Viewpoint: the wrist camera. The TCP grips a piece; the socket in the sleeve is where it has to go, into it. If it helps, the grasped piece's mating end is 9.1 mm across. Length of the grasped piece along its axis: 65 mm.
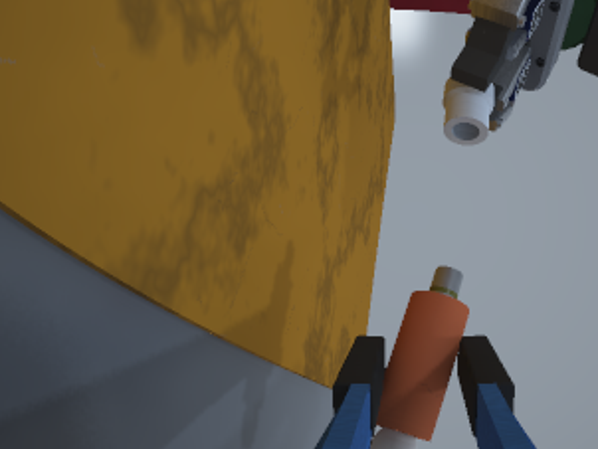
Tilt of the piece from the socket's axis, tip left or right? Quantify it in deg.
Right, 10°
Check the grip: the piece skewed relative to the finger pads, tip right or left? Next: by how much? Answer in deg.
Right, 17°
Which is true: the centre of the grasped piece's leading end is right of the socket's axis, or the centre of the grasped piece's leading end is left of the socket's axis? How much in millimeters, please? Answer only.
Left, 1 mm
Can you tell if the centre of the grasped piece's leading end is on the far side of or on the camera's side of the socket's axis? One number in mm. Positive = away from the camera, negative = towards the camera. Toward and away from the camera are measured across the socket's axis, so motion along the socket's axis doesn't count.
3
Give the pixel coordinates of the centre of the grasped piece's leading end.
[449, 272]
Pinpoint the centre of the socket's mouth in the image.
[465, 131]
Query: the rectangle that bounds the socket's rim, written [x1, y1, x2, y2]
[451, 122, 479, 140]
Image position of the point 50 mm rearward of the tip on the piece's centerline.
[401, 425]
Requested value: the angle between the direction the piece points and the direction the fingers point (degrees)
63°
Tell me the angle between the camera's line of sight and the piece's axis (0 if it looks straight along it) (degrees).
69°
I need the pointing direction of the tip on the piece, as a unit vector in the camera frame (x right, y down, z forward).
[0.30, -0.84, 0.44]
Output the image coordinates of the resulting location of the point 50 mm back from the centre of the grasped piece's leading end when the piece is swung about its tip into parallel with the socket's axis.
[430, 431]
